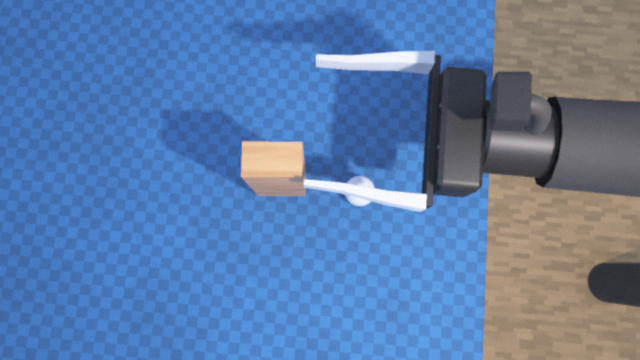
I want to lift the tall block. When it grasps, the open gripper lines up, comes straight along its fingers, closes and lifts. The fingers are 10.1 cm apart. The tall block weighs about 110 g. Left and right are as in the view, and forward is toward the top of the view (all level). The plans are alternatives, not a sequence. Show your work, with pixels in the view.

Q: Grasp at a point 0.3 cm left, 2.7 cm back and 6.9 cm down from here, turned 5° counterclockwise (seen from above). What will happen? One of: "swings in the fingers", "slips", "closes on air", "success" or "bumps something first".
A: Open fingertips: (307, 220) and (309, 116)
Their height above the table: 5.9 cm
Way in: clear.
Between the pads: nothing. They close 0.4 cm short of it.
Answer: closes on air

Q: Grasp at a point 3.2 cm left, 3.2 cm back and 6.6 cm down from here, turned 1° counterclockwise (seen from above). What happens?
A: Open fingertips: (272, 226) and (281, 121)
Their height above the table: 6.2 cm
Way in: clear.
The fingers overlap it by 2.6 cm from their tips.
Width at the pads: 3.0 cm
Once gripped, the pads press on it head-on.
Weight: about 110 g
Center of mass: (277, 172)
The pads can hold that.
Answer: It's held firmly, and lifts cleanly.

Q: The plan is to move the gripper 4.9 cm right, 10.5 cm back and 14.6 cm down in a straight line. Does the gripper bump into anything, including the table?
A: Path of the gripper's tip: (310, 121) to (357, 251)
Height above the table: 12.8 cm to -1.8 cm
After 12.7 cm, the body of the gripper hits the table at (476, 231).
Answer: Yes.

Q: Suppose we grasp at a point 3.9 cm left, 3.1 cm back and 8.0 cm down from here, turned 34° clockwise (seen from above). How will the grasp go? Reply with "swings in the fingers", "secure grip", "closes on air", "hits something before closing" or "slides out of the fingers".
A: Open fingertips: (237, 214) and (304, 135)
Their height above the table: 4.9 cm
Way in: clear.
The fingers overlap it by 3.4 cm from their tips.
Width at the pads: 4.7 cm
Once gripped, the pads press on it head-on.
Weight: about 110 g
Center of mass: (277, 172)
The pads can hold that.
Answer: secure grip

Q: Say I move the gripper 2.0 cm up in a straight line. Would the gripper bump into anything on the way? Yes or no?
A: Path of the gripper's tip: (310, 121) to (310, 114)
Height above the table: 12.8 cm to 14.9 cm
Nothing is in the way.
Answer: No

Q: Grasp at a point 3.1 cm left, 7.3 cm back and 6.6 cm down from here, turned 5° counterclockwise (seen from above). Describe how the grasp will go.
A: Open fingertips: (277, 271) and (279, 163)
Their height above the table: 6.2 cm
Way in: a finger hits the tall block at (303, 165).
Answer: A finger hits the tall block on the way in.
